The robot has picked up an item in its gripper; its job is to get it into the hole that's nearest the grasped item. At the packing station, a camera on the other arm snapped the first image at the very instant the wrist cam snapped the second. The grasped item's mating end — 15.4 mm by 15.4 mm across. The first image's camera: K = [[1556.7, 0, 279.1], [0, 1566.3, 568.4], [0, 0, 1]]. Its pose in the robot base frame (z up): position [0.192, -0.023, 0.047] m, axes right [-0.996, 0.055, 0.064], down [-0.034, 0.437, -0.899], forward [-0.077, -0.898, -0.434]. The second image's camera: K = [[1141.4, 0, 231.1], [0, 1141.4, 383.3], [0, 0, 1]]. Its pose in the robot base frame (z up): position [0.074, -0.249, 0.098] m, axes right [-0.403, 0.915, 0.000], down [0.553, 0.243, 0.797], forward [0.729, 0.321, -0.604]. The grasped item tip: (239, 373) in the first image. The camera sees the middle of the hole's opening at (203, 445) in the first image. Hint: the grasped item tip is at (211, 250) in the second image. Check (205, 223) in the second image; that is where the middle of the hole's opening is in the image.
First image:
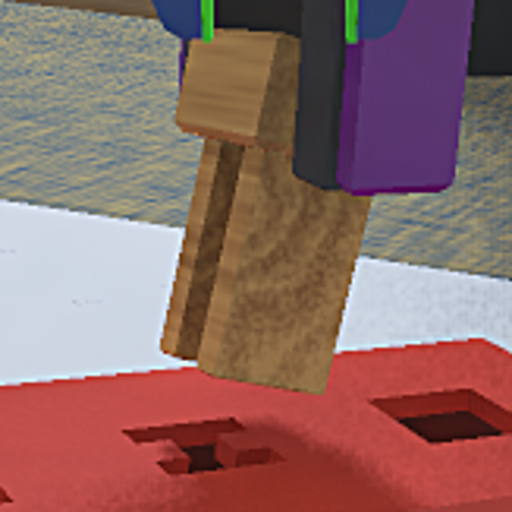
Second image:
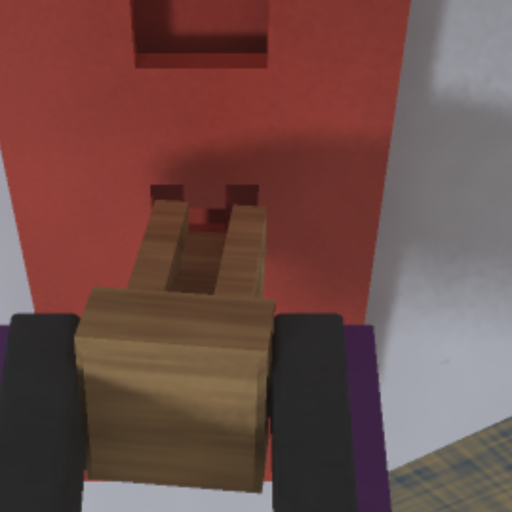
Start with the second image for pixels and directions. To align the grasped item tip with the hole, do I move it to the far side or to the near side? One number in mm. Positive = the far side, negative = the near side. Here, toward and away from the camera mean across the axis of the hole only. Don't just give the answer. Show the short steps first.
The second image: tip at (211, 250), hole at (205, 223)
The first image: tip at (239, 373), hole at (203, 445)
Let g be the gap along the axis, d the offset away from the second image's camera, and s the offset to the right in the second image
s ≈ 0.9 mm
In the second image it looks 3.7 mm out along the axis: 0.71 g + 0.71 d = 3.7
In the first image it looks 8.9 mm out along the axis: 0.93 g - 0.15 d - 0.33 s = 8.9
Solving: g = 9.2 mm, d = -4.0 mm
=> 4.0
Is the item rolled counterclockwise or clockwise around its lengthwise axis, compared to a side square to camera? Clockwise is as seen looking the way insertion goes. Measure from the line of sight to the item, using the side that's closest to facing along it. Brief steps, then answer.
Across its tip, its midline runs from (157, 246) to (265, 253)
Square to the camera, that would run from (157, 237) to (263, 262)
So it's rolled about 11° counterclockwise
=> counterclockwise
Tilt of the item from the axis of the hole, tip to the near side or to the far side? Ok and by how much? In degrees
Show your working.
Tip at (211, 250)
30 mm back along its center line: (181, 380)
If it were straight, that would be at (208, 423)
The difference has a component of 35.3 px to the near side
At about 4.8 px/mm, that's 35.3 / 4.8 = 7.4 mm
Its tail end leans asin(7.4 / 30) = 14° that way, so its tip points to the far side
=> far side, 14 deg
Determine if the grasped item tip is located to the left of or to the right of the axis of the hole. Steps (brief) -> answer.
Tip at (211, 250), hole at (205, 223)
Gap along the axis ≈ 9.2 mm
Pushed straight in, it lands at (211, 204)
Its miss has a component of 6.1 px right
Scale that way ≈ 6.78 px/mm
Offset = 6.1 / 6.78 = 0.9 mm
=> right
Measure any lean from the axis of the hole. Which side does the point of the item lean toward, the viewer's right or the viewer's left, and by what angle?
The viewer's right, 7°
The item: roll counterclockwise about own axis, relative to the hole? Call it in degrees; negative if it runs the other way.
0
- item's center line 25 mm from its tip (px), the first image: (287, 166)
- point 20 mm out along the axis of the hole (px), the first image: (210, 286)
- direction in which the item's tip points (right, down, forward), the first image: [-0.23, 0.95, 0.23]
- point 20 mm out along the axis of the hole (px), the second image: (203, 326)
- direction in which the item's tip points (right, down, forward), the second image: [0.11, -0.62, 0.78]
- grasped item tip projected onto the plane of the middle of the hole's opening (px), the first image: (235, 444)
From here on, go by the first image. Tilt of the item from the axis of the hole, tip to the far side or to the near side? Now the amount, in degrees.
near side, 12 deg
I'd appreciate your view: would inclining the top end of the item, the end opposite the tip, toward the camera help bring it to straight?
Yes
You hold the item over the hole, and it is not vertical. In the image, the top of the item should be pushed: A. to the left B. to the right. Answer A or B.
A
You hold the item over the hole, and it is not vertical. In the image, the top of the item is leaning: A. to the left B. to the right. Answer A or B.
B
